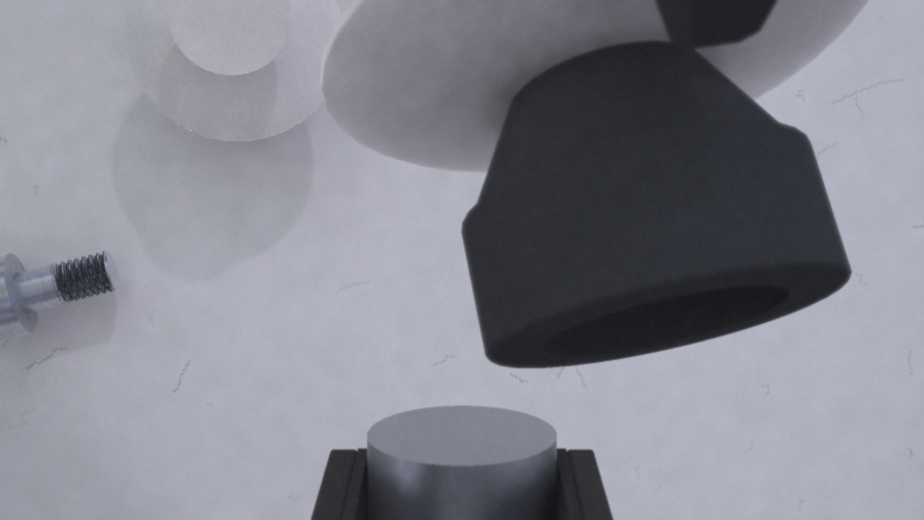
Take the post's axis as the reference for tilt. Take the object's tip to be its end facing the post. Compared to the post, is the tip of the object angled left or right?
Right.
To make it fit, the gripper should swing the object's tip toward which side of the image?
Left
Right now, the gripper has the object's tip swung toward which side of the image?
Right
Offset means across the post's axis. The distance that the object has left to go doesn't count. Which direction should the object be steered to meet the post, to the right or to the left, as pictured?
It should be steered to the left.
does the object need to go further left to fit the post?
yes
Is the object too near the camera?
Yes
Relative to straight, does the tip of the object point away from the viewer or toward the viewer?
toward
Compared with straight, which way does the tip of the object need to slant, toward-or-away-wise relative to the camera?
Away from the camera
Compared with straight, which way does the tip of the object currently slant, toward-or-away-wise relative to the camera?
Toward the camera
